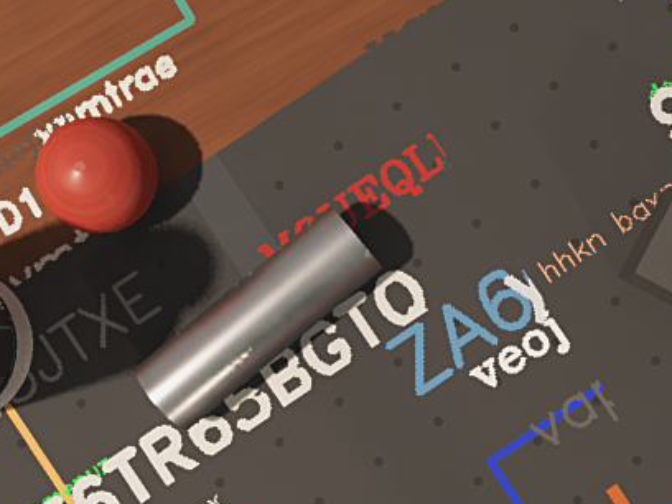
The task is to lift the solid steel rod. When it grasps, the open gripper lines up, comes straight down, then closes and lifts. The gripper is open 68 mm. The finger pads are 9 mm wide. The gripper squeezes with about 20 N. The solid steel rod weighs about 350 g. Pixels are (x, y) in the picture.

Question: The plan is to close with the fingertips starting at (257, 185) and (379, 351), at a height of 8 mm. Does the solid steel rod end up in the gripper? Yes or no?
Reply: Yes
